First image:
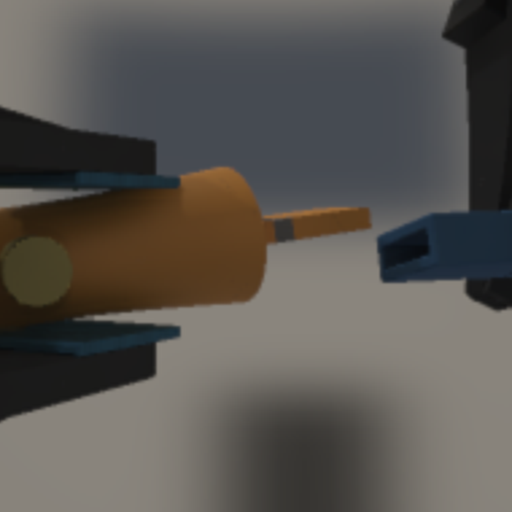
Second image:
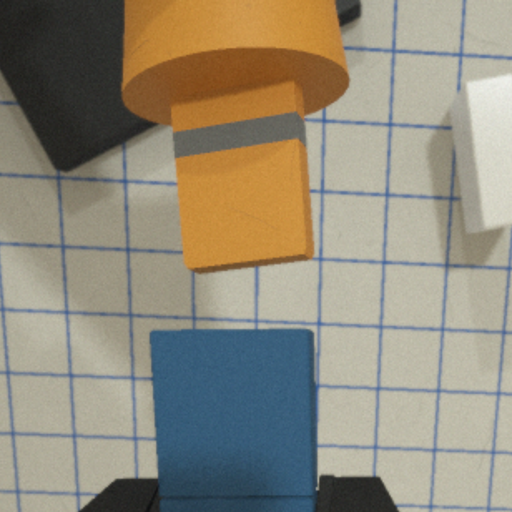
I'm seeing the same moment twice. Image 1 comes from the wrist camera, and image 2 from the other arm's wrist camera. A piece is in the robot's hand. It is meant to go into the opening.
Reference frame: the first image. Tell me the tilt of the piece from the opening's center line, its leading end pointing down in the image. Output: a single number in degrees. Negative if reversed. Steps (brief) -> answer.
Leading end at [347, 217]
50 mm back along its center line: [35, 263]
If it were straight, that would be at [28, 226]
The difference has a component of 37.4 px down in the image
At about 6.99 px/mm, that's 37.4 / 6.99 = 5.4 mm
Its tail end leans asin(5.4 / 50) = 6° that way, so its leading end points up in the image
=> -6

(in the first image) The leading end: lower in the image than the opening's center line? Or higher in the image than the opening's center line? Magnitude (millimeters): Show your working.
Leading end at [347, 217], opening at [404, 250]
Gap along the axis ≈ 7.6 mm
Pushed straight in, it lands at [390, 216]
Its miss has a component of 33.9 px up in the image
Scale that way ≈ 6.25 px/mm
Offset = 33.9 / 6.25 = 5.4 mm
=> Higher, 5.4 mm

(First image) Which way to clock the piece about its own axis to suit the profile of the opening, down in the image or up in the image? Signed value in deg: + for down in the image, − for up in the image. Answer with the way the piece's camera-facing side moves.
-11

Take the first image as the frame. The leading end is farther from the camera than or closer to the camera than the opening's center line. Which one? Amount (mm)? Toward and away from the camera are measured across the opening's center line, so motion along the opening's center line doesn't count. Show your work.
The first image: leading end at [347, 217], opening at [404, 250]
The second image: leading end at [249, 264], opening at [234, 329]
Let g be the gap along the axis, d the offset away from the first image's camera, and s the offset downward in the first image
s ≈ -5.4 mm
In the first image it looks 8.7 mm out along the axis: 0.9 g + 0.44 d + 0.01 s = 8.7
In the second image it looks 2.2 mm across the axis (right is positive): 0.94 d + 0.35 s = 2.2
Solving: g = 7.6 mm, d = 4.4 mm
=> Farther, 4.4 mm
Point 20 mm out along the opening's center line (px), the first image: [284, 254]
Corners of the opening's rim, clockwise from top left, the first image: [381, 246], [426, 228], [429, 254], [384, 270]
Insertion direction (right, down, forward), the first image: [0.96, -0.02, 0.29]
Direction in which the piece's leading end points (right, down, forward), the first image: [0.92, -0.13, 0.37]
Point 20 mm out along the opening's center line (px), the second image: [227, 168]
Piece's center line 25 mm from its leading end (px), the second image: [232, 53]
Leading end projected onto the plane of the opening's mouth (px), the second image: [252, 328]

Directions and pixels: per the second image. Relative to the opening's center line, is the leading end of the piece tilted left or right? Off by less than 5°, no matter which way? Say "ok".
ok

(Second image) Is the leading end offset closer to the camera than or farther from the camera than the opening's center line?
Closer

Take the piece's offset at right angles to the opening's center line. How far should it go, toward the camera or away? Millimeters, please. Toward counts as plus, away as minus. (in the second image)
-6.6 mm
